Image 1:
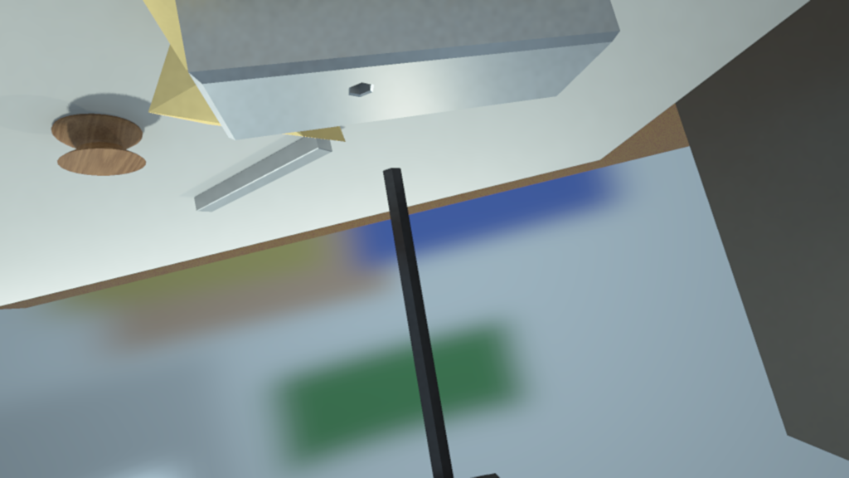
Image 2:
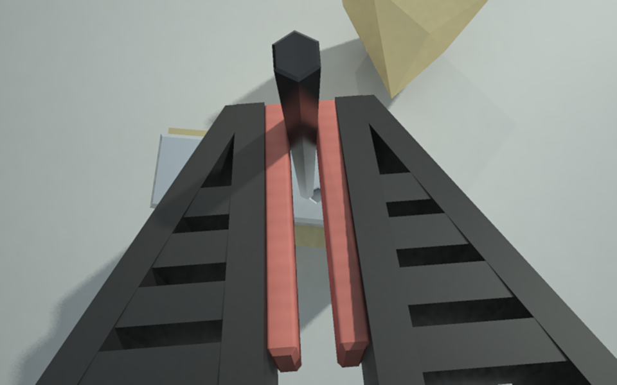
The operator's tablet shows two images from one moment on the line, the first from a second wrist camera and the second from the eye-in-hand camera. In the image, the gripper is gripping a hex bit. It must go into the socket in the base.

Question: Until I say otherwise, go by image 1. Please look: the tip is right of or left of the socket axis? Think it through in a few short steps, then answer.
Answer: Tip at (391,170), socket at (361,90)
Gap along the axis ≈ 17.1 mm
Pushed straight in, it lands at (371,84)
Its miss has a component of 11.2 px right
Scale that way ≈ 5.28 px/mm
Offset = 11.2 / 5.28 = 2.1 mm
Answer: Right

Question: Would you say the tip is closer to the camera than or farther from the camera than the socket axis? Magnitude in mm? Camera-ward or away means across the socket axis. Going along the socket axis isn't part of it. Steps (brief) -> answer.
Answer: Tip at (391,170), socket at (361,90)
Gap along the axis ≈ 17.1 mm
Pushed straight in, it lands at (371,84)
Its miss has a component of 3.1 px closer to the camera
Scale that way ≈ 2.71 px/mm
Offset = 3.1 / 2.71 = 1.1 mm
Answer: Closer, 1.1 mm

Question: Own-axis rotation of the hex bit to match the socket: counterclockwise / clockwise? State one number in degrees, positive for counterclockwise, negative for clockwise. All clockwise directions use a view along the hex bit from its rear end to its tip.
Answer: -10

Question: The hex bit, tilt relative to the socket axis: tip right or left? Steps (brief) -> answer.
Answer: Tip at (391,170)
50 mm back along its center line: (439,456)
If it were straight, that would be at (459,450)
The difference has a component of 20.3 px left
At about 5.98 px/mm, that's 20.3 / 5.98 = 3.4 mm
Its rear end leans asin(3.4 / 50) = 4° that way, so its tip points right
Answer: Right

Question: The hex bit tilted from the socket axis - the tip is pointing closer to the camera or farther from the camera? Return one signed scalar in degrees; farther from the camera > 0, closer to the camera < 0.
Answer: 1

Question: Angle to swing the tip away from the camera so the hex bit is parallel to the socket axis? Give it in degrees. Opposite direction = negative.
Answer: -1
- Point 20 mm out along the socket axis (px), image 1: (384,189)
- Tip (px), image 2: (306,192)
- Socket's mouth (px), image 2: (317,195)
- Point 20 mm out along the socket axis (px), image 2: (313,185)
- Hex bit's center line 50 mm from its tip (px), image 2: (303,149)
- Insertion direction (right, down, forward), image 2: [0.07, 0.12, 0.99]
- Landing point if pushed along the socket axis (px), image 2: (310,199)
